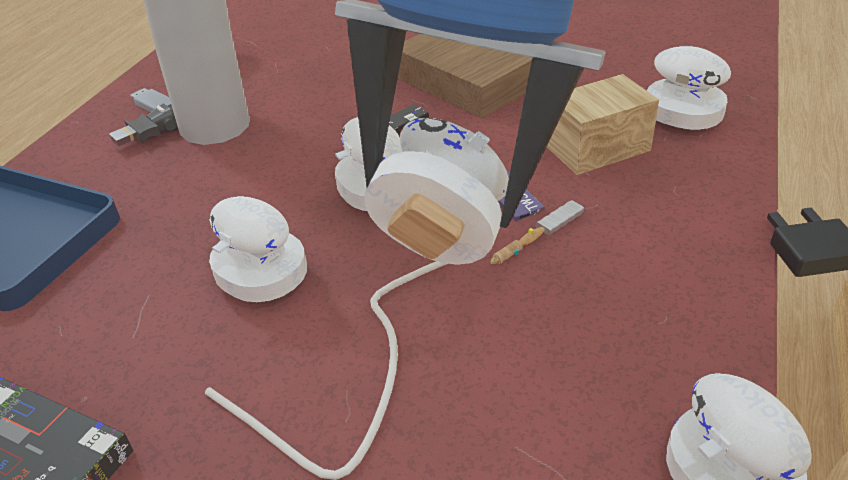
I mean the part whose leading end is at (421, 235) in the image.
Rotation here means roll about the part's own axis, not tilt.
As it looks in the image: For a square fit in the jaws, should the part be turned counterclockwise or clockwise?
counterclockwise
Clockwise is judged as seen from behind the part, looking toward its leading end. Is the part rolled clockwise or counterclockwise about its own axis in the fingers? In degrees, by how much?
31° counterclockwise
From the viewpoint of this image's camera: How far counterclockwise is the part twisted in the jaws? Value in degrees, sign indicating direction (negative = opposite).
-31
